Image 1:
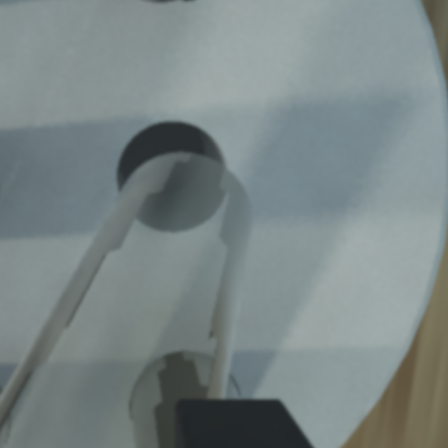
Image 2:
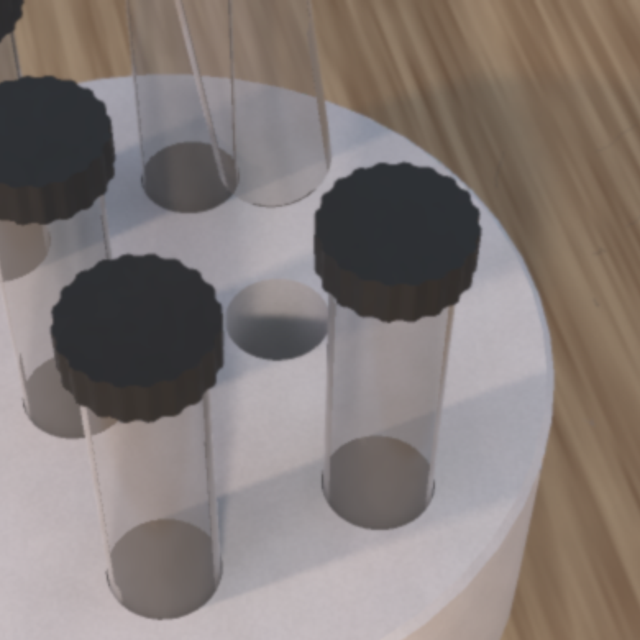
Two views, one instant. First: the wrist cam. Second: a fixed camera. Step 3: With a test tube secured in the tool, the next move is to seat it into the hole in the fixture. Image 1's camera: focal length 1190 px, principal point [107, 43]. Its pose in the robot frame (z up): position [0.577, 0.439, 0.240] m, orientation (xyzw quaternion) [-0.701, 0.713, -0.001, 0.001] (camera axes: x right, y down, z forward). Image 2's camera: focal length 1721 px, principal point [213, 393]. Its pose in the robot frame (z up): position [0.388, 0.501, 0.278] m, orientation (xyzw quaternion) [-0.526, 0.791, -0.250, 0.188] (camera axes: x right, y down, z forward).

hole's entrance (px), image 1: [172, 176]
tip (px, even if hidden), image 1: [185, 217]
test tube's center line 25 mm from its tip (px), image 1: [159, 286]
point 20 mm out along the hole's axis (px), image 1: [180, 191]
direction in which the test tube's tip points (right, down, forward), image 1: [0.17, -0.15, 0.97]
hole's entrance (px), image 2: [277, 318]
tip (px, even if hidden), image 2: [275, 161]
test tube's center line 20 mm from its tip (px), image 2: [260, 84]
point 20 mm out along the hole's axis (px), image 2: [277, 240]
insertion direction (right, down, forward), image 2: [0.03, 0.59, 0.80]
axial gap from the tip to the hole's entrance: 39.1 mm
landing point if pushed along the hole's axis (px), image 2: [276, 323]
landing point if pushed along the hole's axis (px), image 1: [169, 182]
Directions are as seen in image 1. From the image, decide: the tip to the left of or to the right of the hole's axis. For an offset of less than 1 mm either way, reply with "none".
none
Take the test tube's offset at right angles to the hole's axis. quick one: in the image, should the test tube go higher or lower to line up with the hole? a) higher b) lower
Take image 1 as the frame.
a
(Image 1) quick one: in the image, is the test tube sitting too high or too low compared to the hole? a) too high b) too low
b
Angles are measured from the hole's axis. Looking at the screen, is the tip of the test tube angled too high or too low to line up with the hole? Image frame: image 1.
Too high
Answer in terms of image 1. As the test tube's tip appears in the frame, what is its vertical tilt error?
Tip tilted up
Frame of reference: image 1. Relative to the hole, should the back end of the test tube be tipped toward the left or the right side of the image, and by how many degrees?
Toward the right side, 10 degrees
